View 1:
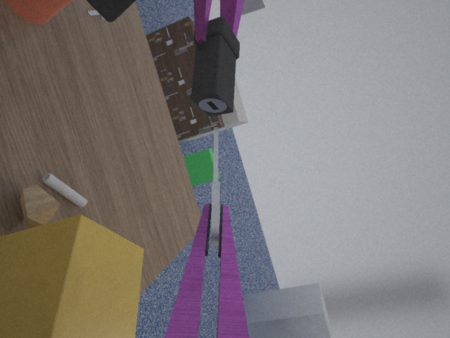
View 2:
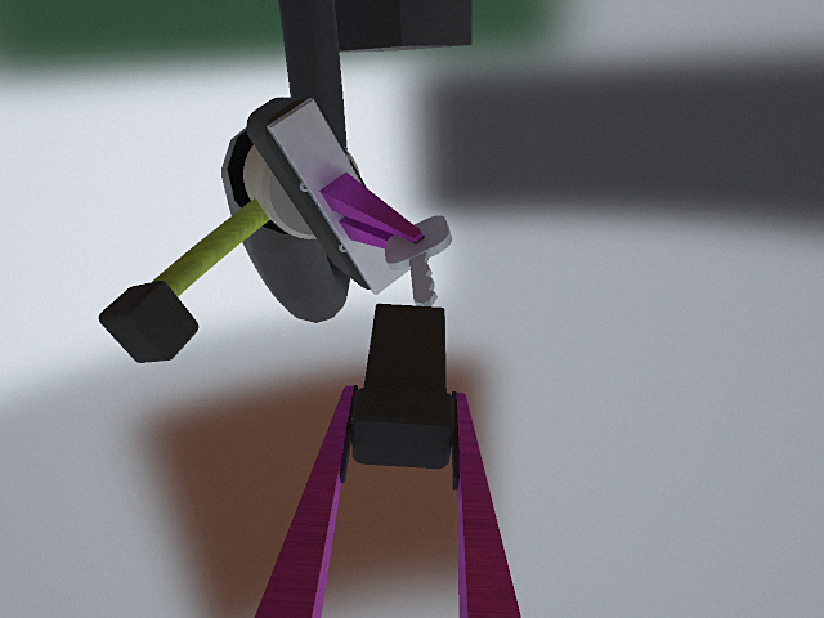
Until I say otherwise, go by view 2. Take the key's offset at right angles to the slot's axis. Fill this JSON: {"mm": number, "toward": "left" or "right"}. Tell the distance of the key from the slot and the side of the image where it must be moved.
{"mm": 5, "toward": "left"}

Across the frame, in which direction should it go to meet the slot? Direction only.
left

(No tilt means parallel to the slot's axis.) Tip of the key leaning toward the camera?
Yes

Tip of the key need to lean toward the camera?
No

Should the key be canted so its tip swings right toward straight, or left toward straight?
Left
